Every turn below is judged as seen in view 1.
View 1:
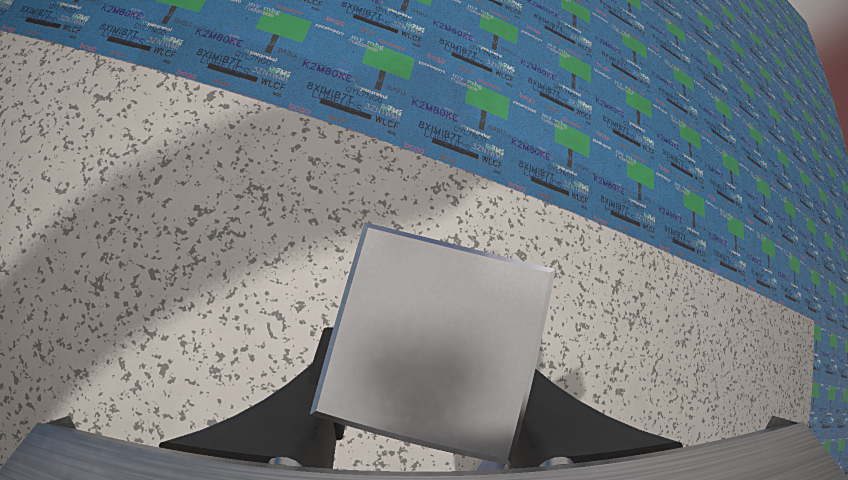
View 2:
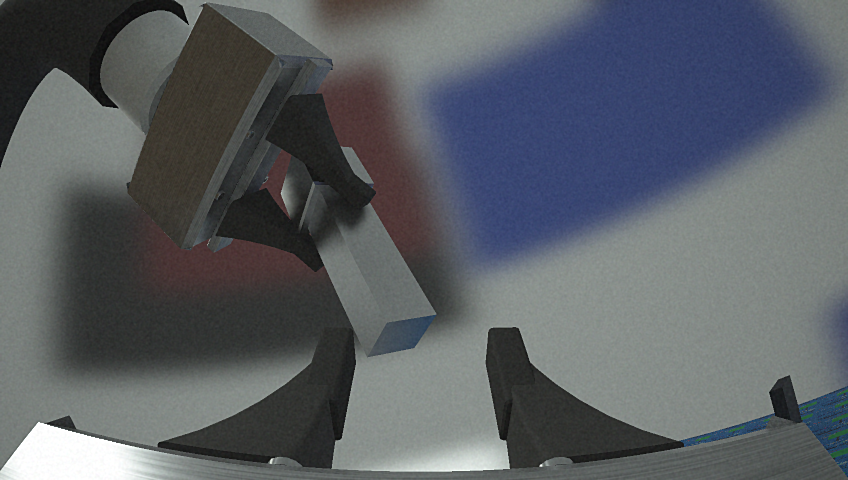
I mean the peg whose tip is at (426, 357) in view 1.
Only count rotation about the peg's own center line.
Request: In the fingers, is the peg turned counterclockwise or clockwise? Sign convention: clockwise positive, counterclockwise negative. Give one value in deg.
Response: 14.4
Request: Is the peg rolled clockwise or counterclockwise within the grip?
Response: clockwise
